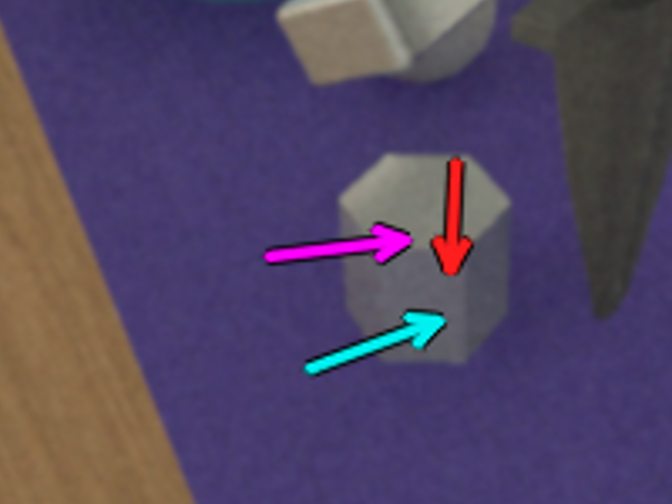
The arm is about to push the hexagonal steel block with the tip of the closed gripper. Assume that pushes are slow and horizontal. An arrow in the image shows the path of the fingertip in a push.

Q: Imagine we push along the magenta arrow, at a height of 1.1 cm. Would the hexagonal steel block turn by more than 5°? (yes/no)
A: yes

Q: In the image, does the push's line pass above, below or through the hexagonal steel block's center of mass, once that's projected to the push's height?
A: Above it

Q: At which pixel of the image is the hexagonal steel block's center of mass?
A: (425, 258)

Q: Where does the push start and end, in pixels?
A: From (269, 256) to (405, 240)
